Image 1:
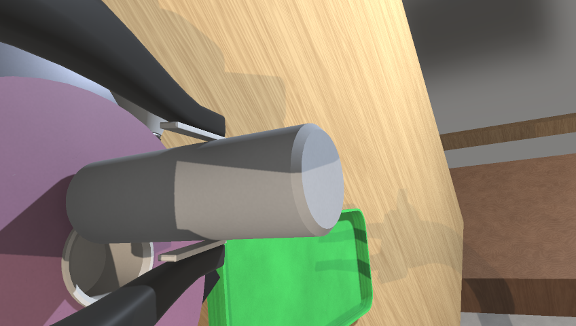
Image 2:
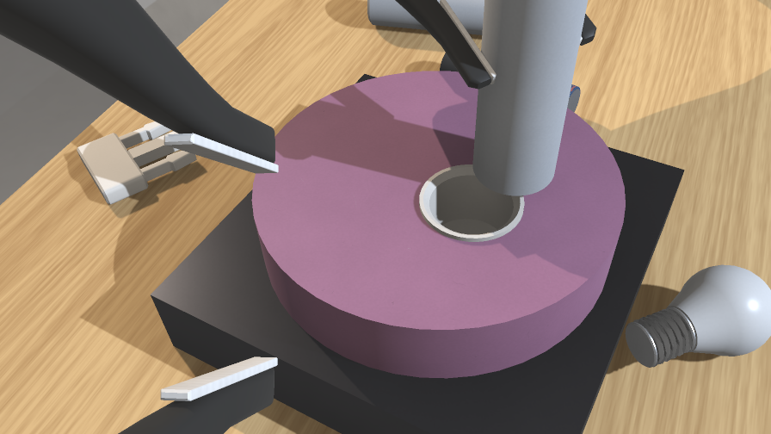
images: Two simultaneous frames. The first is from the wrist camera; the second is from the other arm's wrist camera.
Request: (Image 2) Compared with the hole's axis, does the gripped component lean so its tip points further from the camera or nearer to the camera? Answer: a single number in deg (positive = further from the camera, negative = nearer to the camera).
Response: +2
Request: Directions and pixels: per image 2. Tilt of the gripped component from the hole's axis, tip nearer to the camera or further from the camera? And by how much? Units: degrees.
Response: 2 deg further
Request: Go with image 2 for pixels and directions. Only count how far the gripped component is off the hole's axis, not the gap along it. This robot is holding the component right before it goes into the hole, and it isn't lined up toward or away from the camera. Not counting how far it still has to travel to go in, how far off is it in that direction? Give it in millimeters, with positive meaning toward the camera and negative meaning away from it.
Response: -14.9 mm
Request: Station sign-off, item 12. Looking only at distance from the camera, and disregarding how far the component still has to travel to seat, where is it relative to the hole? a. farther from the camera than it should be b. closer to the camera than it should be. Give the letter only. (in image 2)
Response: a
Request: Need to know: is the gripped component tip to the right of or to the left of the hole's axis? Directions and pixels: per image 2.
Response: right
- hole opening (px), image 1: (113, 257)
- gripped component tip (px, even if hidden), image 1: (101, 202)
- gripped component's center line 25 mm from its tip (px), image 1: (154, 196)
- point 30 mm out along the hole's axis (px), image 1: (176, 255)
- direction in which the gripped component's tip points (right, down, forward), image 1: [-0.87, 0.12, 0.48]
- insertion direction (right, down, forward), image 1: [-0.86, 0.13, 0.50]
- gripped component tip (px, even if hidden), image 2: (513, 170)
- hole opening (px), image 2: (471, 199)
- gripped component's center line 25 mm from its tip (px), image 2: (520, 113)
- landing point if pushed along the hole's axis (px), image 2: (512, 172)
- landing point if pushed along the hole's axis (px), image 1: (99, 202)
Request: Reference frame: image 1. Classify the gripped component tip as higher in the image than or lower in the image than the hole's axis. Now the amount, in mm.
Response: 19.0 mm higher
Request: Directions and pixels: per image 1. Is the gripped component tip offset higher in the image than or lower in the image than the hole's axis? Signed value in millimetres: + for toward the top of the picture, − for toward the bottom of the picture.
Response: +19.0
